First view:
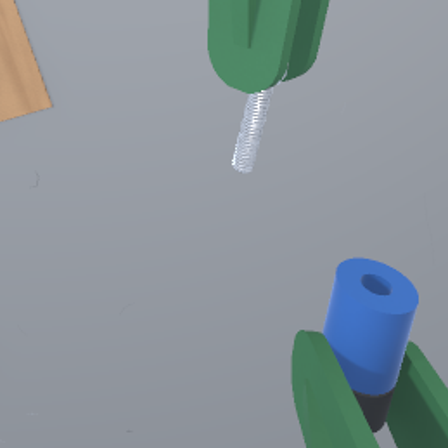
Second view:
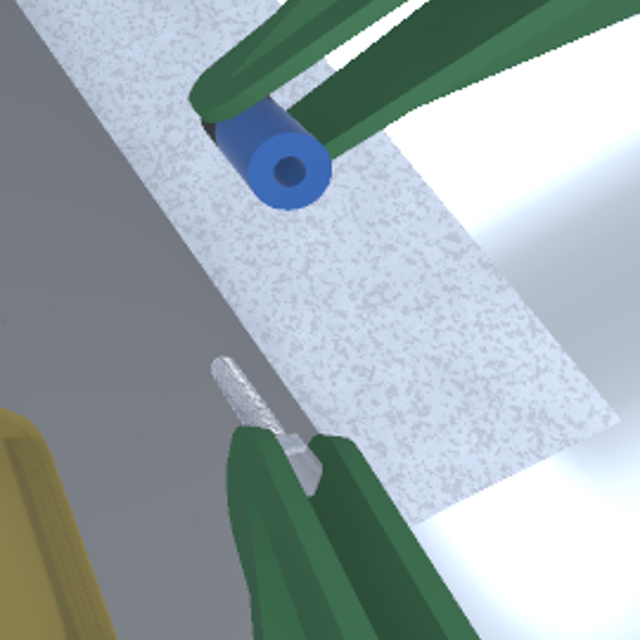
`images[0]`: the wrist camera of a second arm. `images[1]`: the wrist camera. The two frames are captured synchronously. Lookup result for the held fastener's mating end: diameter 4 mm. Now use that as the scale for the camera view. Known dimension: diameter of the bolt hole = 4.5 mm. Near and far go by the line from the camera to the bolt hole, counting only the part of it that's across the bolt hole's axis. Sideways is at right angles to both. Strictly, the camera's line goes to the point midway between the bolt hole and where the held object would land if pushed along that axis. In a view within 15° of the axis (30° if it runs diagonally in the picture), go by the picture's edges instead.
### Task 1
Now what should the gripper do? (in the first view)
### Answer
Tilt the held fastener's tail end 4° left and 5° away from the camera, pivoting on its tip. Shift the held fastener 24 mm right and 18 mm towards the camera. Then push it straight in.
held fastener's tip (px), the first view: (242, 166)
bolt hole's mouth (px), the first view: (376, 284)
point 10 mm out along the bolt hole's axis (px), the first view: (390, 229)
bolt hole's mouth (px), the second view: (289, 171)
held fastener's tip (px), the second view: (223, 368)
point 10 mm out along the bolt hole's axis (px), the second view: (319, 203)
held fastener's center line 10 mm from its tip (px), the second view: (251, 409)
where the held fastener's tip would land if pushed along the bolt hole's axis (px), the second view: (217, 357)
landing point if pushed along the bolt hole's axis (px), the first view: (240, 178)
